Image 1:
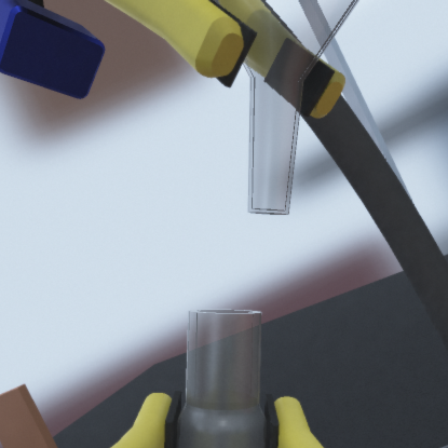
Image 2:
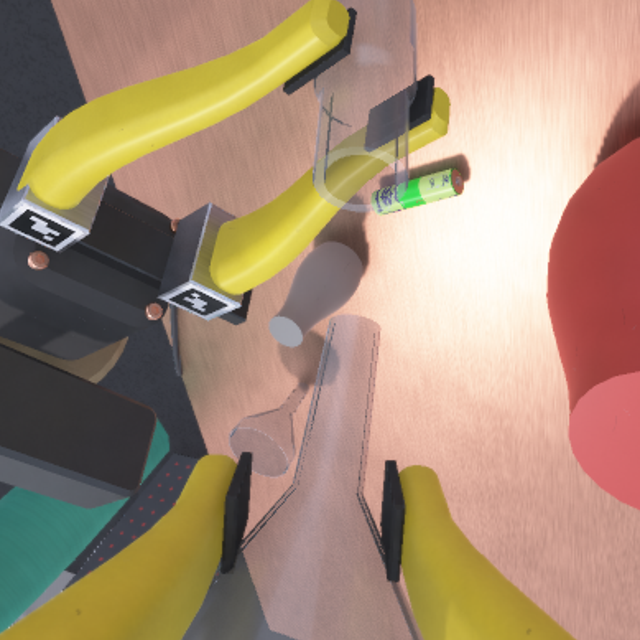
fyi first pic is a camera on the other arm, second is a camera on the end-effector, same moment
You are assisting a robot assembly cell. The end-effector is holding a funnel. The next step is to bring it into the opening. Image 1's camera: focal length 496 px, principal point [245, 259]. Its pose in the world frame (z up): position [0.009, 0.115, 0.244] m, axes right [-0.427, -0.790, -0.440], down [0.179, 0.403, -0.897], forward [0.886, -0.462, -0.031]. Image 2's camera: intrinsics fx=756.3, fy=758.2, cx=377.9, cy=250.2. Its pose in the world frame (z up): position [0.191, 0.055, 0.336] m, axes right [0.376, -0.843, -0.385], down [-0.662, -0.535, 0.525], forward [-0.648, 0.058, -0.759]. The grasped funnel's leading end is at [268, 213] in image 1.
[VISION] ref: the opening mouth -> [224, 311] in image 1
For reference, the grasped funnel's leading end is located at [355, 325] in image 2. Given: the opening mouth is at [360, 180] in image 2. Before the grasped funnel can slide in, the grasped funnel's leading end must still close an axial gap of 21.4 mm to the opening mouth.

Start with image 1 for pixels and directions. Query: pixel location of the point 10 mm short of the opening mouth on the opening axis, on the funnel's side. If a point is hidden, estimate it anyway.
[225, 267]
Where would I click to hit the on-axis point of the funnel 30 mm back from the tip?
[277, 65]
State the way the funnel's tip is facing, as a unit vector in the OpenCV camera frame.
[-0.06, 0.99, 0.14]
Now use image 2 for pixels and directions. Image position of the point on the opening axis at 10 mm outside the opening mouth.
[358, 225]
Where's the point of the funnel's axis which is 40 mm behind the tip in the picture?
[313, 580]
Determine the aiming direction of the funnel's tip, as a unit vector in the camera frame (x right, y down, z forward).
[0.14, -0.87, 0.47]
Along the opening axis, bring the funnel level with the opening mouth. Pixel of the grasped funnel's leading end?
[359, 226]
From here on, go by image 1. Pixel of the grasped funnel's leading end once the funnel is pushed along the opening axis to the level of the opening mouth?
[266, 314]
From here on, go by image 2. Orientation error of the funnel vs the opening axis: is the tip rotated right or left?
Right
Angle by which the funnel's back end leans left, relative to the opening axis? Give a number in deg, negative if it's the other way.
6
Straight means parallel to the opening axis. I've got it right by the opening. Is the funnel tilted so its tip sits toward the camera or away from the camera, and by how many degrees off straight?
Tip toward the camera, 9°
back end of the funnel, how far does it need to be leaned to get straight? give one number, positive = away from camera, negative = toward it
-9°
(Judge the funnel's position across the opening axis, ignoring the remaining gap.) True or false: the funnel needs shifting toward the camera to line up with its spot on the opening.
True
